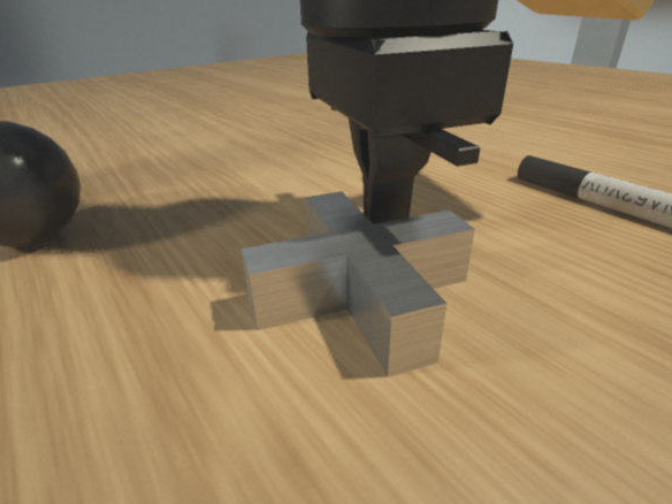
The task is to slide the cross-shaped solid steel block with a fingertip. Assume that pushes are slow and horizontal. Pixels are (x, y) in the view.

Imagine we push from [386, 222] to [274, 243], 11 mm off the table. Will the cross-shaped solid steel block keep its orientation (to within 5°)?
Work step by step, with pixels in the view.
In the view, it goes mostly left.
The center of mass is at [360, 266].
The push's line passes above the center of mass.
Pushing left, above the center of mass, turns it counterclockwise.
Answer: No
